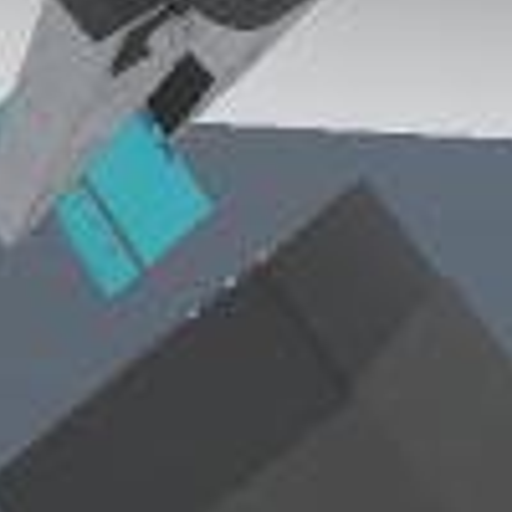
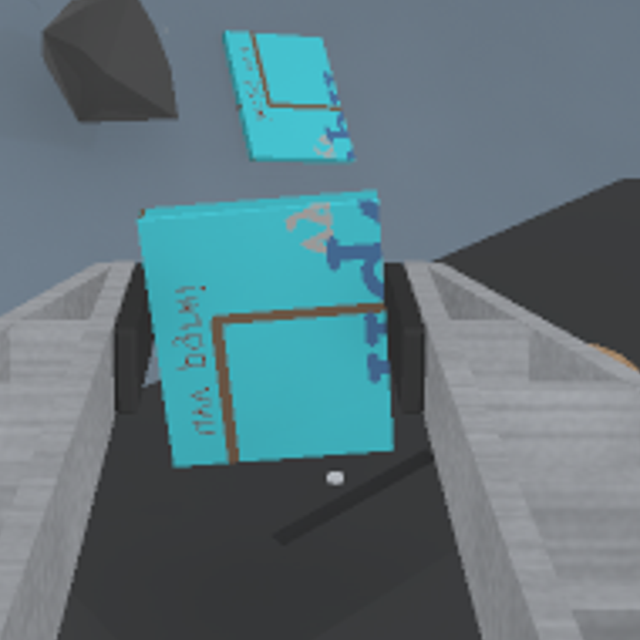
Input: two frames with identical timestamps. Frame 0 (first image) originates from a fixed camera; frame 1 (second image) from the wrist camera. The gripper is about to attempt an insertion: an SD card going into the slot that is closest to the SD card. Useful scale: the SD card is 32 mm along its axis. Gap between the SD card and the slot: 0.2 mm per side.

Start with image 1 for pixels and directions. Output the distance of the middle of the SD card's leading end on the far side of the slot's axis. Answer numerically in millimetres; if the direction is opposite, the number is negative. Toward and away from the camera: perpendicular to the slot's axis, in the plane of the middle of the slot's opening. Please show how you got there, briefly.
Image 1: leading end at (161,253), slot at (215,298)
Image 2: leading end at (283,453), slot at (358,495)
Let g be the gap along the axis, d the offset away from image 1's camera, and s the offset to the right in image 1
s ≈ -2.4 mm
In image 1 it looks 10.0 mm out along the axis: 1.0 g + 0.01 d = 10.0
In image 2 it looks -8.1 mm across the axis (right is positive): 0.61 d + 0.79 s = -8.1
Solving: g = 10.1 mm, d = -10.2 mm
Answer: -10.2

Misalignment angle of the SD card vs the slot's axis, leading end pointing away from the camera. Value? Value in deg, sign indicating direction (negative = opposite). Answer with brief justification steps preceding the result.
If it were straight, the SD card would be seen about 90° from end-on
It's seen about 83° from end-on
Its tail end leans 90 - 83 = 7° towards the camera, so its leading end points away from the camera
Answer: 7

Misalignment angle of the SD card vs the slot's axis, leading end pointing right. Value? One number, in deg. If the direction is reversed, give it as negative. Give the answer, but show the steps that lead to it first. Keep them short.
Leading end at (161,253)
10 mm back along its center line: (123,196)
If it were straight, that would be at (120,198)
The difference has a component of 4.1 px right
At about 6.97 px/mm, that's 4.1 / 6.97 = 0.6 mm
Its tail end leans asin(0.6 / 10) = 3° that way, so its leading end points left
Answer: -3

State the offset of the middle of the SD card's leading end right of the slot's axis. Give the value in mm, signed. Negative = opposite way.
-2.4

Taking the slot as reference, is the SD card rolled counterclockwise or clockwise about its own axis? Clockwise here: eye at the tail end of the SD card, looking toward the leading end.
clockwise

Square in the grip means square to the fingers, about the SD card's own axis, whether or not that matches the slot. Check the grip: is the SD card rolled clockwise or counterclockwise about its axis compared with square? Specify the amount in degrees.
counterclockwise, 1 deg
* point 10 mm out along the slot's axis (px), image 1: (175,244)
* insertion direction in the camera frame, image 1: [0.61, 0.78, -0.12]
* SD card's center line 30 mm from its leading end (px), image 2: (259,221)
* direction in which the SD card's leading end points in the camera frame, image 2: [0.09, 0.91, 0.41]
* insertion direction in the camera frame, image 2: [0.04, 0.96, 0.27]
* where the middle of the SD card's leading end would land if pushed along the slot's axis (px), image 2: (287,531)
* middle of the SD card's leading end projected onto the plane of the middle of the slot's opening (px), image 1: (203,309)

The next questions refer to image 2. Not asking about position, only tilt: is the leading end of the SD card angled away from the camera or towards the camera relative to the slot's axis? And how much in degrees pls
away, 8 deg
